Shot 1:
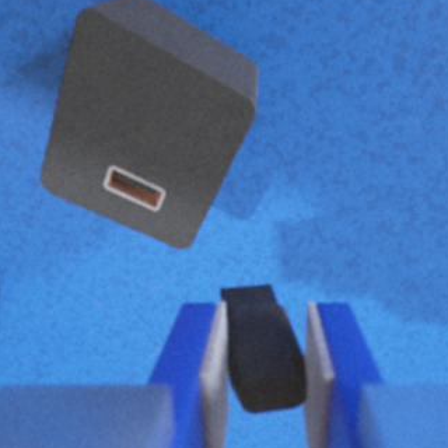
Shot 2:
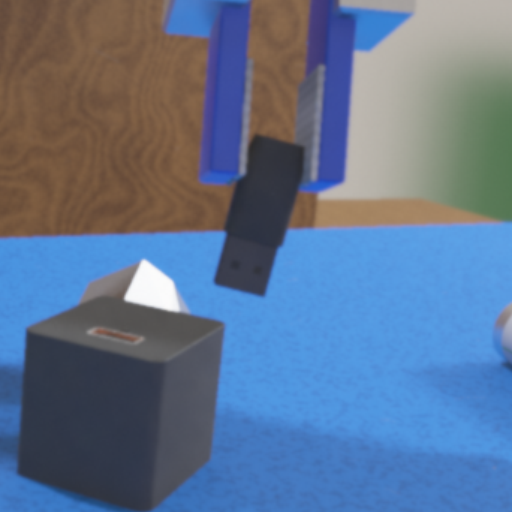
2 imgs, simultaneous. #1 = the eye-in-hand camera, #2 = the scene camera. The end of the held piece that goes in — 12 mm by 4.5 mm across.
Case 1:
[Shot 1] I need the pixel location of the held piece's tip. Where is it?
[245, 293]

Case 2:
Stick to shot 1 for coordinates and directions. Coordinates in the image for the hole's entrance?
[134, 189]

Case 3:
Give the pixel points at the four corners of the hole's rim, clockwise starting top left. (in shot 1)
[112, 168], [162, 192], [155, 208], [106, 185]

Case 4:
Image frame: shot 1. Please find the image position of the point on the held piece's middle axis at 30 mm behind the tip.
[268, 375]

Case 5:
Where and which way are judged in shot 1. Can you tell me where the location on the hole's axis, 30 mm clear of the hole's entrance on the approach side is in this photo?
[100, 254]

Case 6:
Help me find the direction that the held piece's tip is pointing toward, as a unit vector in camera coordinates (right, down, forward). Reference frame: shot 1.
[-0.17, -0.54, 0.82]

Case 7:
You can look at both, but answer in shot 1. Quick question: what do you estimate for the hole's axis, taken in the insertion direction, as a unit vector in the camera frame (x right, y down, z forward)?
[0.00, -0.64, 0.77]

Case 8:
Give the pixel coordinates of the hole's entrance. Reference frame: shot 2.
[115, 335]

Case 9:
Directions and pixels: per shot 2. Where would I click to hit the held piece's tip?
[238, 290]

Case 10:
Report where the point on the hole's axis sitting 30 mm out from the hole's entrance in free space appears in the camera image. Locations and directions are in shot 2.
[125, 216]

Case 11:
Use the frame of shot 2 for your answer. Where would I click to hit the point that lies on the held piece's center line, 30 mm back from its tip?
[273, 163]

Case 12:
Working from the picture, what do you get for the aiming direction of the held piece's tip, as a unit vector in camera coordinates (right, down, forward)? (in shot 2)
[-0.26, 0.96, 0.12]

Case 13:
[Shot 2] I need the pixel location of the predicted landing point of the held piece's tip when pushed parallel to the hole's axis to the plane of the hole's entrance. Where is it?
[229, 366]

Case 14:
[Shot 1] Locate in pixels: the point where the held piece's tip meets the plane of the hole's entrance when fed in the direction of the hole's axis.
[248, 252]

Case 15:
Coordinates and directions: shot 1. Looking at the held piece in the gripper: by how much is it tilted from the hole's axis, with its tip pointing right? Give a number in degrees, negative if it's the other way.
-7.4

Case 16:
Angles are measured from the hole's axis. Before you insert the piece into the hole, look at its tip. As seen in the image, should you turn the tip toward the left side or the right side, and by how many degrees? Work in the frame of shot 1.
The right side, 7.4 degrees

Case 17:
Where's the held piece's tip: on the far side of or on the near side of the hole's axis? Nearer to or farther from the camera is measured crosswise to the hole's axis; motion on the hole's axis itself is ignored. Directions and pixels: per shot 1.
far side

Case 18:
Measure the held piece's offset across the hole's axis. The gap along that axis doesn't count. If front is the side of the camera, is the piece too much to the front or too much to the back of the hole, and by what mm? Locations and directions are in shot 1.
Too much to the back, 8.2 mm.

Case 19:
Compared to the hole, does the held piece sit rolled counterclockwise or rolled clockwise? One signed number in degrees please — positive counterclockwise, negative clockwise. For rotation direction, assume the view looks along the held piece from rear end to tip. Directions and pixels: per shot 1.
+28.1

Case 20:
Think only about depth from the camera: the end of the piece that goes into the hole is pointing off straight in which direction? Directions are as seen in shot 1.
Away from the camera

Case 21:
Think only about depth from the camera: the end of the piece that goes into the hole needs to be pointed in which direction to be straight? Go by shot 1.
Toward the camera
